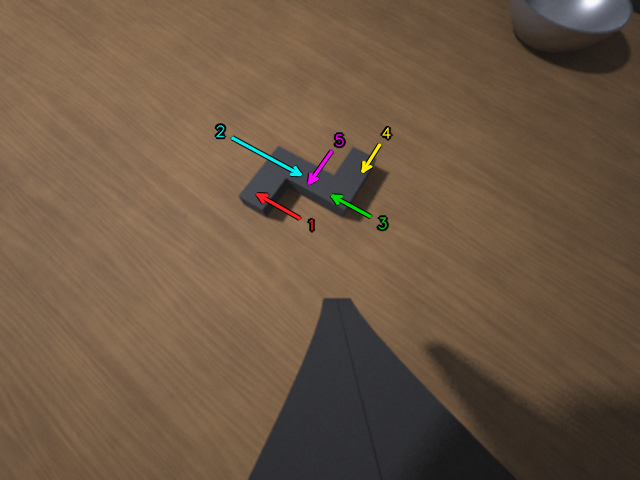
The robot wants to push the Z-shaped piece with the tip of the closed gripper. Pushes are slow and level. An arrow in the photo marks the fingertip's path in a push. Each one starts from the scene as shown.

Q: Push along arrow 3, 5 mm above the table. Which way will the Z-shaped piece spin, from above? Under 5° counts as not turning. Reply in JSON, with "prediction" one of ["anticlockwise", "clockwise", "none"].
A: {"prediction": "none"}

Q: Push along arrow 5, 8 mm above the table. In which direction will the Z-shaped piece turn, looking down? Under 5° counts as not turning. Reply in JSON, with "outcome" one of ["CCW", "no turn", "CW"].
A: {"outcome": "no turn"}
